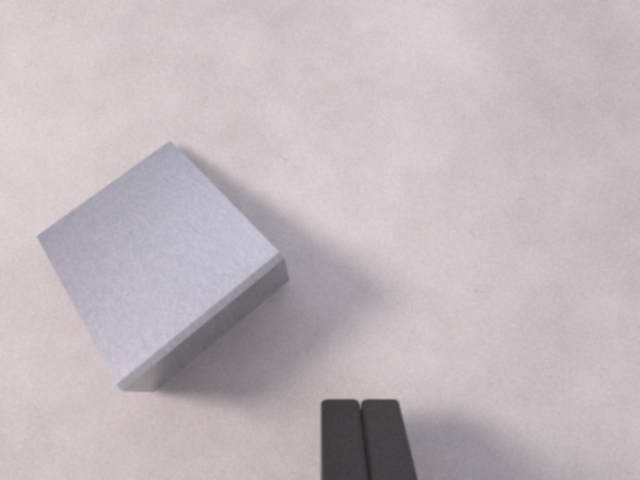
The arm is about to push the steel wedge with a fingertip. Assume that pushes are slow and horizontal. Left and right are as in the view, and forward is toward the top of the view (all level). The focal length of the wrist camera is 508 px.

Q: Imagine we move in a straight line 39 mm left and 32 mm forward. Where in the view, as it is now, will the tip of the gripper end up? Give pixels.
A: (204, 300)

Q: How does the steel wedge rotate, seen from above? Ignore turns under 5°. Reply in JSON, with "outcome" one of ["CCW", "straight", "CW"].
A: {"outcome": "straight"}
